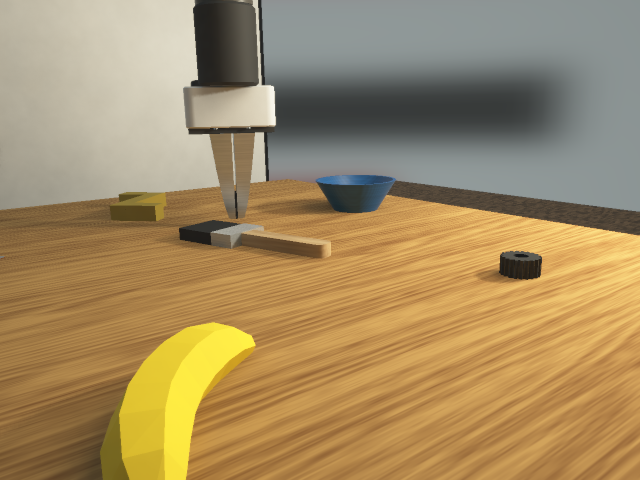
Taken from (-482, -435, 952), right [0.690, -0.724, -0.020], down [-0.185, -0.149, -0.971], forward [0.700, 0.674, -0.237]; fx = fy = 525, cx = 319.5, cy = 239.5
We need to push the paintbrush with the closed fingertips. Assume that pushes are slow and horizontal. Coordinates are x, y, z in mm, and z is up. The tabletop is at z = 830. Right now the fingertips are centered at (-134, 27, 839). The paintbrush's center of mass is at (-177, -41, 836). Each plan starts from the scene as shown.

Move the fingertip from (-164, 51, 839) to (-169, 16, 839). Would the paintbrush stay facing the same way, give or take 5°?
Yes

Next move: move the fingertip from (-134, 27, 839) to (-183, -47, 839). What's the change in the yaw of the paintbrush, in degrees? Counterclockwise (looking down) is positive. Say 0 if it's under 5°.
15

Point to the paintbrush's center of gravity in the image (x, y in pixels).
(244, 236)

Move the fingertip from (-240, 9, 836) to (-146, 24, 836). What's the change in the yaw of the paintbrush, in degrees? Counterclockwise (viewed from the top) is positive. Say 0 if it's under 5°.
-39

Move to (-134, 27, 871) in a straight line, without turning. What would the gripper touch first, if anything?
Nothing

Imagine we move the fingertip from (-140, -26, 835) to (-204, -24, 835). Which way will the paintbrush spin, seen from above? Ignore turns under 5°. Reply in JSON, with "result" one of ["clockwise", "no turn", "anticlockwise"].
{"result": "anticlockwise"}

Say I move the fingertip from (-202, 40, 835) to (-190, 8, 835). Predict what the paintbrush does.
It slides along with almost no turn.
